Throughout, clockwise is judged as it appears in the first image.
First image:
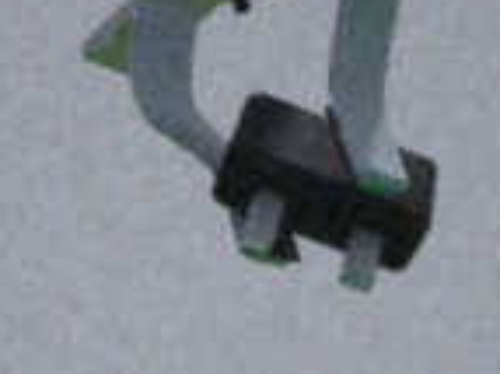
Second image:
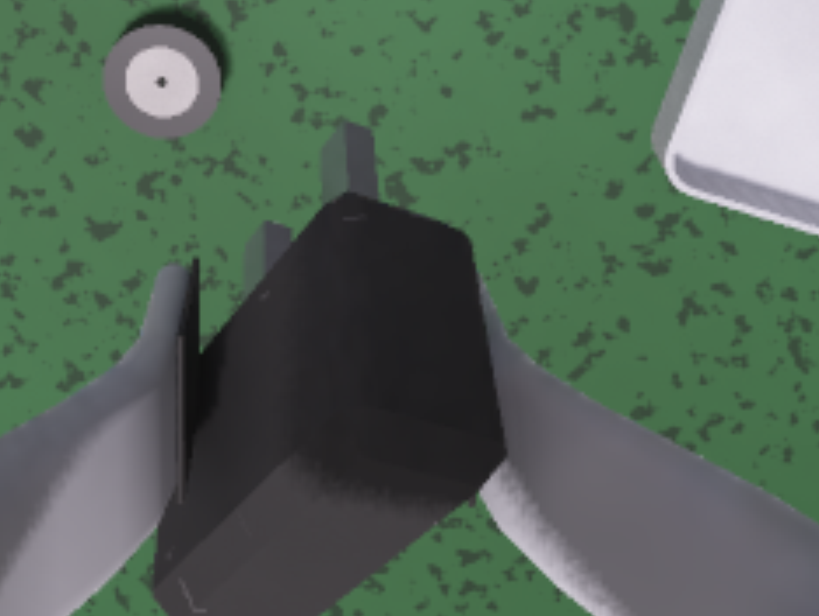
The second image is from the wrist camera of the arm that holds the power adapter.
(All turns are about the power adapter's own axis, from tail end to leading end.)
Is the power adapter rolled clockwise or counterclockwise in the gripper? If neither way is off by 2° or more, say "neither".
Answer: counterclockwise

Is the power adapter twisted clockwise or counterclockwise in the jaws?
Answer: counterclockwise
